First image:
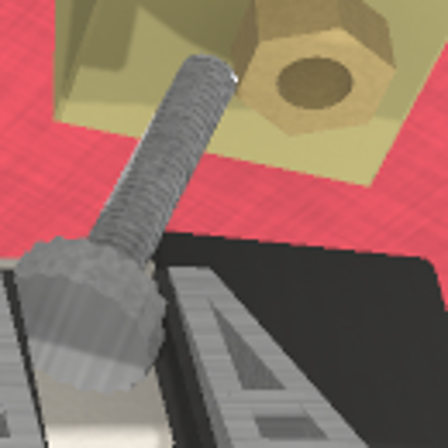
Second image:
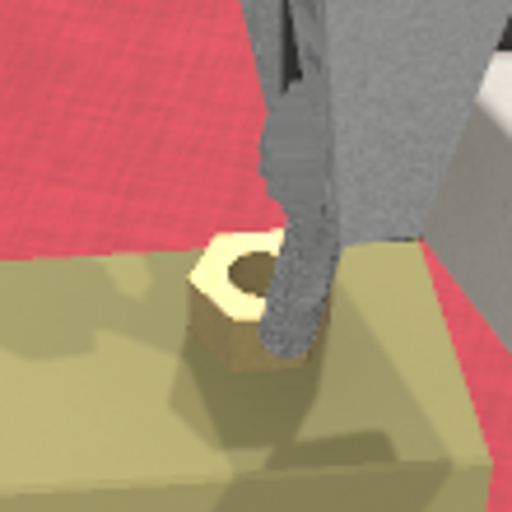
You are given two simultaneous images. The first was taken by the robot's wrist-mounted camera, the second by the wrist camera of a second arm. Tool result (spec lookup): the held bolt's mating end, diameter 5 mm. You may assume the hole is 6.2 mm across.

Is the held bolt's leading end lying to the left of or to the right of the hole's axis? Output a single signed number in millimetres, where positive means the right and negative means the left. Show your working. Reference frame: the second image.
Tip at (285, 333), hole at (261, 274)
Gap along the axis ≈ 0.9 mm
Pushed straight in, it lands at (285, 341)
Its miss has a component of 27.4 px to the right
Scale that way ≈ 11.31 px/mm
Offset = 27.4 / 11.31 = 2.4 mm
Answer: 2.4
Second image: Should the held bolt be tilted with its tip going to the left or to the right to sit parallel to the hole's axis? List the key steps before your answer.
Tip at (285, 333)
20 mm back along its center line: (319, 220)
If it were straight, that would be at (297, 154)
The difference has a component of 25.4 px to the right
At about 12.58 px/mm, that's 25.4 / 12.58 = 2.0 mm
Its rear end leans asin(2.0 / 20) = 6° that way, so its tip points to the left
Answer: Right
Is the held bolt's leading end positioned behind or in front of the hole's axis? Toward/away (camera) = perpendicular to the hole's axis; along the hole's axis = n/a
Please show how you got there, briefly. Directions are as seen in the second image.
The second image: tip at (285, 333), hole at (261, 274)
The first image: tip at (209, 75), hole at (314, 83)
Let g be the gap along the axis, d the offset away from the second image's camera, and s the offset to the right in the second image
s ≈ 2.4 mm
In the second image it looks -5.0 mm out along the axis: 0.75 g + 0.66 d - 0.01 s = -5.0
In the first image it looks -8.4 mm across the axis (right is positive): 0.82 d - 0.57 s = -8.4
Solving: g = 0.9 mm, d = -8.6 mm
Answer: In front
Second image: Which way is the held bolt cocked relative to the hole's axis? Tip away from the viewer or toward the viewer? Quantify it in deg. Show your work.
If it were straight, the held bolt would be seen about 47° from end-on
It's seen about 28° from end-on
Its rear end leans 47 - 28 = 19° toward the viewer, so its tip points away from the viewer
Answer: 19° away
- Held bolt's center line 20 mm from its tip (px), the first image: (130, 225)
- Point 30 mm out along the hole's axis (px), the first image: (352, 364)
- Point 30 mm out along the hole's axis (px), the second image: (276, 1)
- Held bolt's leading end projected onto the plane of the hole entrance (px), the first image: (208, 67)
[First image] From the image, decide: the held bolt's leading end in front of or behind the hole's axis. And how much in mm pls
2.6 mm in front
